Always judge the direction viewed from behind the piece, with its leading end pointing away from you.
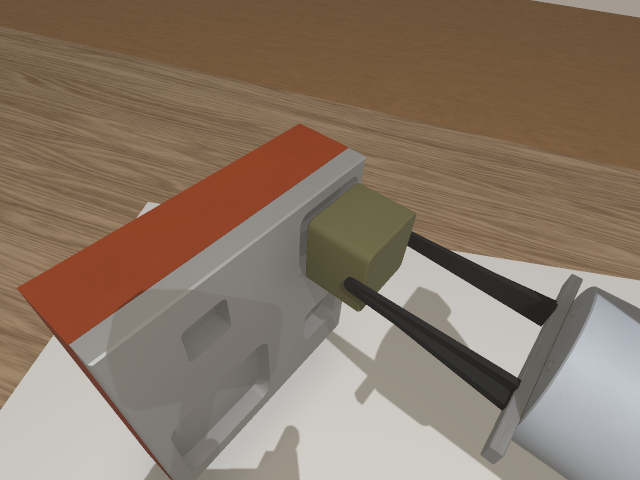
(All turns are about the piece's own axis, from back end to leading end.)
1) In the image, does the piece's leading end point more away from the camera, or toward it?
away
